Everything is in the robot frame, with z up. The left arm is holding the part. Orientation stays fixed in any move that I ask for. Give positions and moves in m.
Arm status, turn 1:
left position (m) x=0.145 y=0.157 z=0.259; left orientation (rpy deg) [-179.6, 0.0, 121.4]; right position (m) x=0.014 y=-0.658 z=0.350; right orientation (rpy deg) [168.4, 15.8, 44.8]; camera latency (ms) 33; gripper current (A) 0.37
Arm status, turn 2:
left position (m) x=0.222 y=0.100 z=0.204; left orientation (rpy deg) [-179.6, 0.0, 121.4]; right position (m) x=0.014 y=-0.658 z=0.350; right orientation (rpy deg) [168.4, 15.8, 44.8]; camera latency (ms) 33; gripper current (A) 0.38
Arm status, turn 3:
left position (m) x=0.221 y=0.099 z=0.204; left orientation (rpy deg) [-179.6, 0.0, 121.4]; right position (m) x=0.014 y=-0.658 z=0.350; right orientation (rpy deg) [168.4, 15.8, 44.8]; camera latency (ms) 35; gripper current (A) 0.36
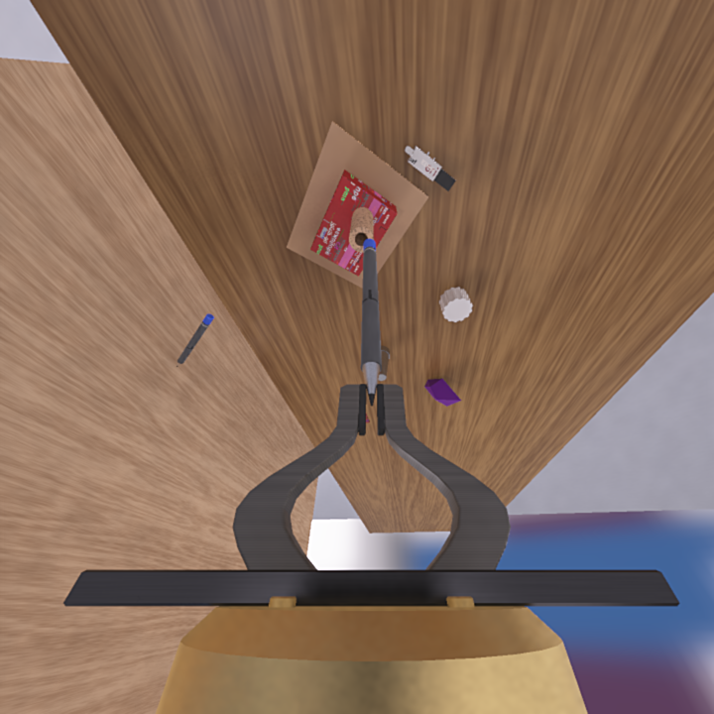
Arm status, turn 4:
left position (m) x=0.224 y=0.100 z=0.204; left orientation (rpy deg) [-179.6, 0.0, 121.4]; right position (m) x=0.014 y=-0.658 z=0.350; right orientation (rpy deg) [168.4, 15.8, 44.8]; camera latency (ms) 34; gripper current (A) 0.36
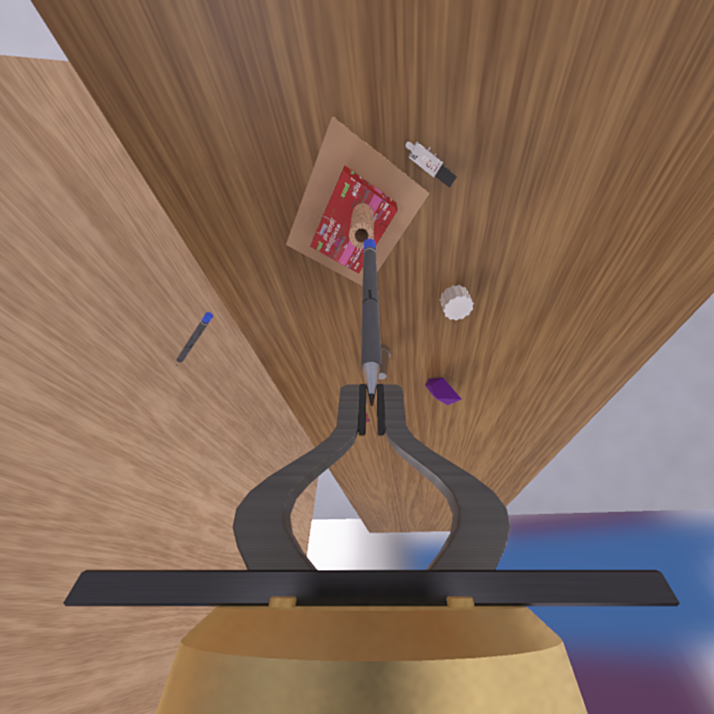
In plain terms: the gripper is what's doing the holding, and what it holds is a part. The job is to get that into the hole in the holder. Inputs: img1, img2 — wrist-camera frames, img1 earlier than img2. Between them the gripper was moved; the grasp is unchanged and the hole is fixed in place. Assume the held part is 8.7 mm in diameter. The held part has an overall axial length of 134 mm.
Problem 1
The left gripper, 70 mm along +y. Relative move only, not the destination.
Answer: x=0.000 y=0.070 z=0.000
